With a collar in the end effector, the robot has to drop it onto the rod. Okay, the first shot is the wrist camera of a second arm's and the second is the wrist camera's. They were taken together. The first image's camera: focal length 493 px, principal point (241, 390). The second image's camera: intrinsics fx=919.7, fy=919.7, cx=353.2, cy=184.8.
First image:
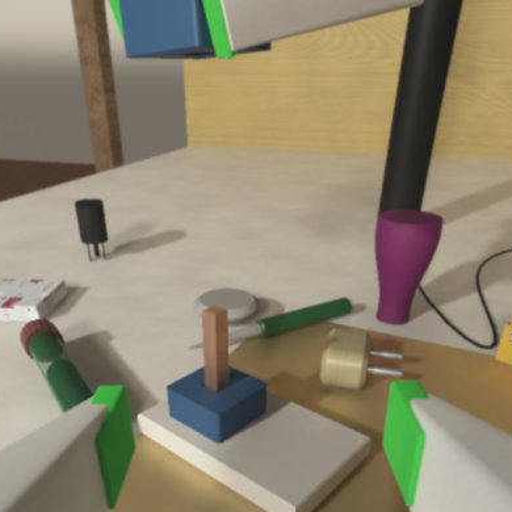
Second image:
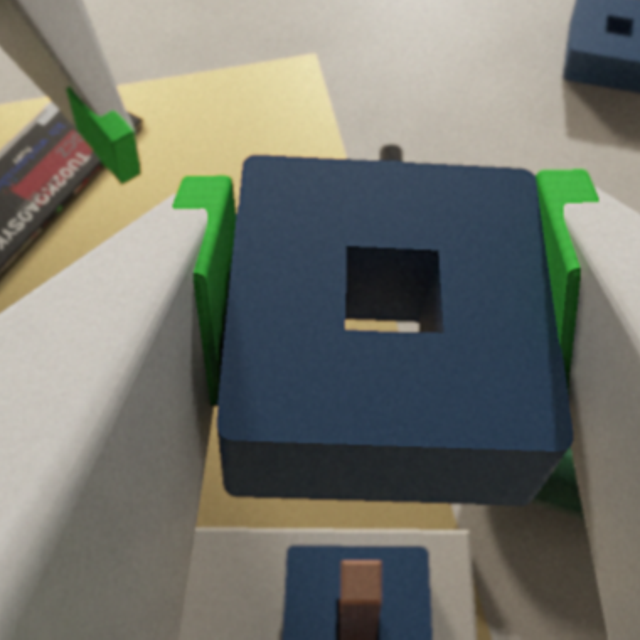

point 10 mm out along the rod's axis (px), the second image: (362, 566)
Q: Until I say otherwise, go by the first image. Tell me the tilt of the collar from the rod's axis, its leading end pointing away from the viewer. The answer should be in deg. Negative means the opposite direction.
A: -2
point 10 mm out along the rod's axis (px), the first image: (214, 285)
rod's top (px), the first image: (214, 309)
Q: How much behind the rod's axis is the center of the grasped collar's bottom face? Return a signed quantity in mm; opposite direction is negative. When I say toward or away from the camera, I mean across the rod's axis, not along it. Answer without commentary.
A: -2.4
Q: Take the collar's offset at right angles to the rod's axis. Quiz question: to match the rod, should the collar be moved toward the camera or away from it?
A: Away from it
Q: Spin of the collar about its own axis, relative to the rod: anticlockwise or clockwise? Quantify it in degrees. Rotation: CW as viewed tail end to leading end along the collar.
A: 0°
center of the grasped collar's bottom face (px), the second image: (378, 358)
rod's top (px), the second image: (361, 581)
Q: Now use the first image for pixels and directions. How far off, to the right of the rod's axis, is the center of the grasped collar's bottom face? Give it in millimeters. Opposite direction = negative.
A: -2.4
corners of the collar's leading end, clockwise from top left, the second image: (245, 233), (505, 245), (535, 507), (221, 498)
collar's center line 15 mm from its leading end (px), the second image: (393, 290)
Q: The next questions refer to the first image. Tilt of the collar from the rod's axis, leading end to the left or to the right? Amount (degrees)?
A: right, 3°
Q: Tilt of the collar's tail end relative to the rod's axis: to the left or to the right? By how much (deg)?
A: left, 3°
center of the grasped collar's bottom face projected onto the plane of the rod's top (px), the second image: (361, 561)
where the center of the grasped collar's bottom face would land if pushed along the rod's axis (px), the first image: (208, 312)
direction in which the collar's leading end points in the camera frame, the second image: [-0.08, 0.60, 0.80]
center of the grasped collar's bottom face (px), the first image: (199, 54)
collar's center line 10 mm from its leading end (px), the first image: (196, 12)
